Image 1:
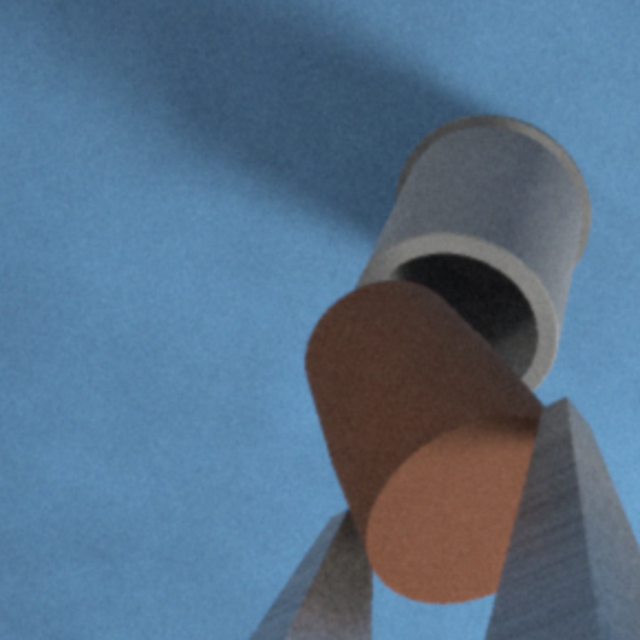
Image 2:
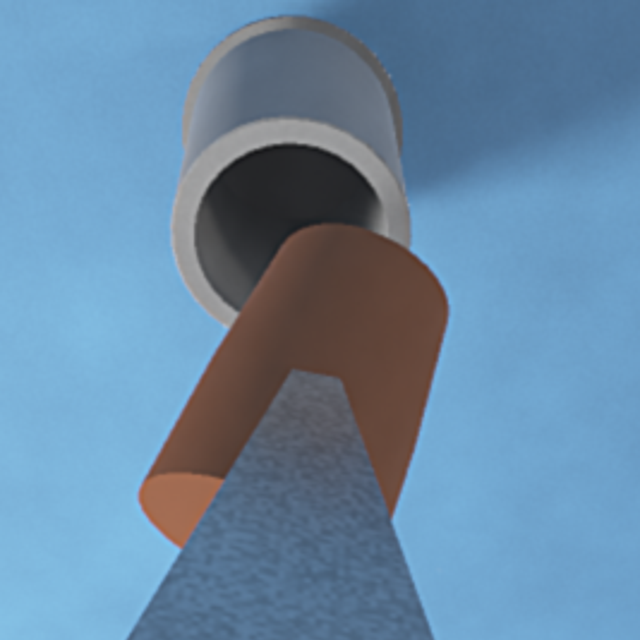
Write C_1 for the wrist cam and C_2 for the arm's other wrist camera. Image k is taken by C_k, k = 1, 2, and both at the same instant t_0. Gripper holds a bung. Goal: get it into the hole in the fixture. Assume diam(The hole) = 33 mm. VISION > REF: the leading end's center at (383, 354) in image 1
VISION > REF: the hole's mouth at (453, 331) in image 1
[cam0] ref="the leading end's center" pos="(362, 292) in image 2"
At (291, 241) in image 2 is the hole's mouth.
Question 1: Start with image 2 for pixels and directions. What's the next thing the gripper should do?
Tilt the bung's rear end 22 deg to the right and 23 deg nearer to the camera, pivoting on its leading end. Shift the bung 11 mm to the left and 1 mm further from the camera. Then slide it straight in.
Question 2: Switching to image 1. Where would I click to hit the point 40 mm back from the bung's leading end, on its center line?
(467, 493)
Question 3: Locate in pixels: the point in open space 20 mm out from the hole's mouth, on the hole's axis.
(433, 392)
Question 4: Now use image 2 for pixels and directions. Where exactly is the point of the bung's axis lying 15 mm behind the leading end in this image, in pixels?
(329, 369)
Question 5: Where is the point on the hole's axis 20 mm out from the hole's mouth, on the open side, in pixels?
(290, 299)
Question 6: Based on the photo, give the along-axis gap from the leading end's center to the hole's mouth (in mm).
20 mm
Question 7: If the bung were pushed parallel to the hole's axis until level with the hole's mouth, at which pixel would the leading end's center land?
(357, 236)
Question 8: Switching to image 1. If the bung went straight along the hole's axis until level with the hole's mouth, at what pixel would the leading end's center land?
(408, 295)
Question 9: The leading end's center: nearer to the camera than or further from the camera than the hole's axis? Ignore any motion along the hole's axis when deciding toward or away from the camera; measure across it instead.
Nearer
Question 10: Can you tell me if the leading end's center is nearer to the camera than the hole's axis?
Yes
